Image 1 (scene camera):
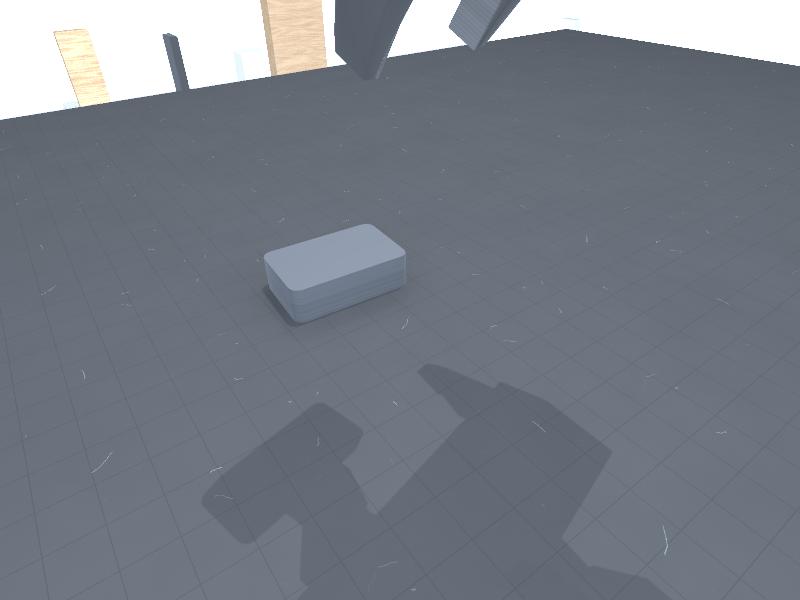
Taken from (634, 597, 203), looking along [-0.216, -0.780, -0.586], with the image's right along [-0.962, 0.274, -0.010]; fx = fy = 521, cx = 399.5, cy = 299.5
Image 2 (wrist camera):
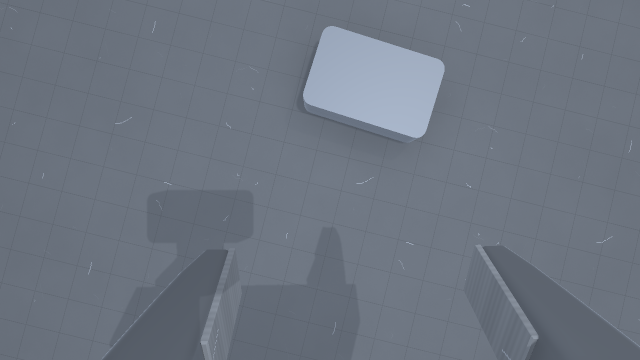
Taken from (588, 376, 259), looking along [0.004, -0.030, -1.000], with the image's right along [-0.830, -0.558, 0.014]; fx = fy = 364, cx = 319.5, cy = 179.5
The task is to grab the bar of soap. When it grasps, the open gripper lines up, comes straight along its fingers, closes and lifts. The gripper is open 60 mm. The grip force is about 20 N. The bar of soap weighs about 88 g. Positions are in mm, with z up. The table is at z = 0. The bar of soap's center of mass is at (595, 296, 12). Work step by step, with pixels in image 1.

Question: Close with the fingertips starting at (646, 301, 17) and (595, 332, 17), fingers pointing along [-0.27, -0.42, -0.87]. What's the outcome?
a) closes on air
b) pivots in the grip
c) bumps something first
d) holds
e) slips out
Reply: Open fingertips: (259, 279) and (346, 293)
Their height above the table: 17 mm
Way in: clear.
The fingers overlap it by 14 mm from their tips.
They meet a corner or a slope.
That's too steep for friction to hold.
Answer: e
